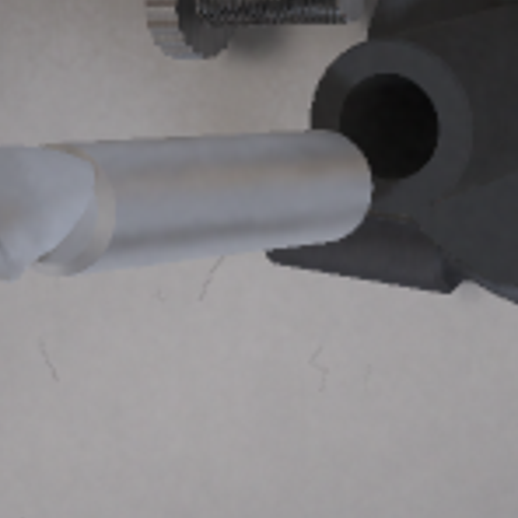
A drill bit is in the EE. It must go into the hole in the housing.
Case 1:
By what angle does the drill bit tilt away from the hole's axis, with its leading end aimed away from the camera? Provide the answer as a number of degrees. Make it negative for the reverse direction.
3
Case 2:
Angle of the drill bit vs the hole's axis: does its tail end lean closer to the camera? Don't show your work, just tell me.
Yes
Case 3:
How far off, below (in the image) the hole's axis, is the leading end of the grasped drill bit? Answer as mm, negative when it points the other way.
3.4
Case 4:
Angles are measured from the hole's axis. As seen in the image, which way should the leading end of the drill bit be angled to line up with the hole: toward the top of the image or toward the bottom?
top
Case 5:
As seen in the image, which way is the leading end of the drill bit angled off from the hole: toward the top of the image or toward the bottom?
bottom
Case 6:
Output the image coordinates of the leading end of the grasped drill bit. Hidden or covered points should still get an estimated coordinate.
[324, 185]
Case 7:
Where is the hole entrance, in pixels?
[388, 126]
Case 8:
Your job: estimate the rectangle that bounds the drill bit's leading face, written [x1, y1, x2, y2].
[284, 140, 366, 230]
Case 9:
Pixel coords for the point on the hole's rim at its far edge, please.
[342, 142]
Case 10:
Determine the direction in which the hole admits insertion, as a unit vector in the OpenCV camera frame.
[0.47, -0.09, 0.88]
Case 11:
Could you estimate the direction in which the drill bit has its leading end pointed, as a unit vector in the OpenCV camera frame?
[0.47, 0.02, 0.88]
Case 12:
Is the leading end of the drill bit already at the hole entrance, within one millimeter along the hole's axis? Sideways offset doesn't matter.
No
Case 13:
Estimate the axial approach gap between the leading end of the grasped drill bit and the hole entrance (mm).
18.1
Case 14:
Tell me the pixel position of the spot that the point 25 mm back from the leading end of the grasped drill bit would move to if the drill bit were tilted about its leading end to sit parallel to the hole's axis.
[203, 227]
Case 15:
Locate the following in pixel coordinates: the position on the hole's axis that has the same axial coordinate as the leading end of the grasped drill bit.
[312, 151]
